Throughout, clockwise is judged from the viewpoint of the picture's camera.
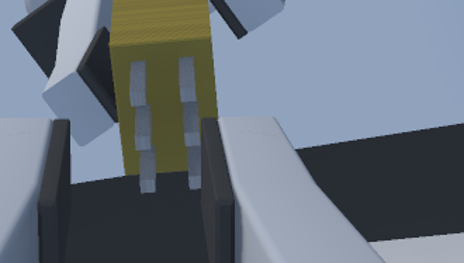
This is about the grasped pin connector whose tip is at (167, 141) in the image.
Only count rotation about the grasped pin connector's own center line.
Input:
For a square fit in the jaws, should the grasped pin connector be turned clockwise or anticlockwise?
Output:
anticlockwise
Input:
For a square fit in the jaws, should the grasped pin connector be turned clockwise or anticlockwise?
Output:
anticlockwise
